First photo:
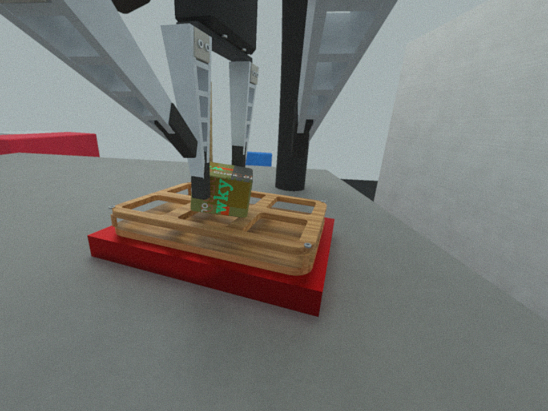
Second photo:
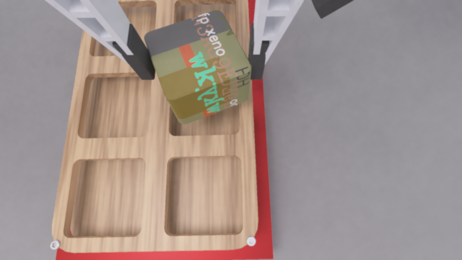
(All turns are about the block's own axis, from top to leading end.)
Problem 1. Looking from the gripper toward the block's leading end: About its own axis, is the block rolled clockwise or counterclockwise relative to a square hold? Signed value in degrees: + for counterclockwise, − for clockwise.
23.5
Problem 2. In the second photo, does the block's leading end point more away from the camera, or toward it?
Away
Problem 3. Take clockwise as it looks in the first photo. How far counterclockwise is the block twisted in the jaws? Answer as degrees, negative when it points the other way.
23.5
